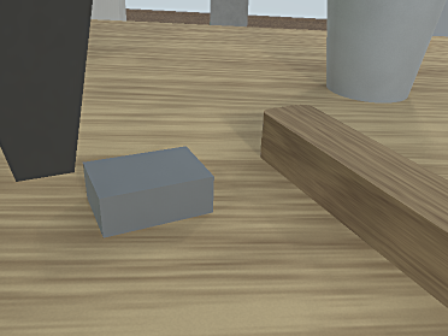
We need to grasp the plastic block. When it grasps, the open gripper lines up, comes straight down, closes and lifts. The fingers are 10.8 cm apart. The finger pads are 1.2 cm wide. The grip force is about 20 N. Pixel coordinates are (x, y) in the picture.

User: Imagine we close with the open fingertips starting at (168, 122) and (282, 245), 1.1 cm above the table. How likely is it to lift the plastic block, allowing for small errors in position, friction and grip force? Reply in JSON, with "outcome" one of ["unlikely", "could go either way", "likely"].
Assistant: {"outcome": "unlikely"}
